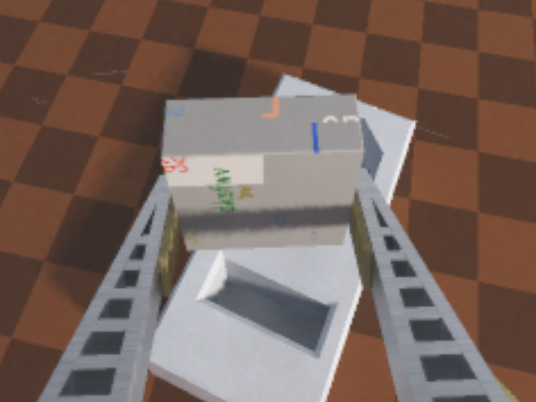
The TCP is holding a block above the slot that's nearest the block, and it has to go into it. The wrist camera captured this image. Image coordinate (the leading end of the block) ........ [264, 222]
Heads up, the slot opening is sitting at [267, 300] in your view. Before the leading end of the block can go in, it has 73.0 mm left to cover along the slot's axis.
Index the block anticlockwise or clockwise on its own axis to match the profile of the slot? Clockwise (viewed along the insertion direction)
clockwise
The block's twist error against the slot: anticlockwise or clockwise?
The twist error is anticlockwise.
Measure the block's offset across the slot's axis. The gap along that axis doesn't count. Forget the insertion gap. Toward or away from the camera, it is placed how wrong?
Too much toward the camera
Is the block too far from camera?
No
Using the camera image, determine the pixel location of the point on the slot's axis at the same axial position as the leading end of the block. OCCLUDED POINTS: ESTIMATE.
[264, 218]
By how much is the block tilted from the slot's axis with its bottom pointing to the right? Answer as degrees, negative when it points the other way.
0
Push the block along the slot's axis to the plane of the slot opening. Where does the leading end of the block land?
[267, 304]
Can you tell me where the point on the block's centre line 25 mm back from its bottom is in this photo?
[263, 180]
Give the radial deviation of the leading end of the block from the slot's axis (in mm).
1
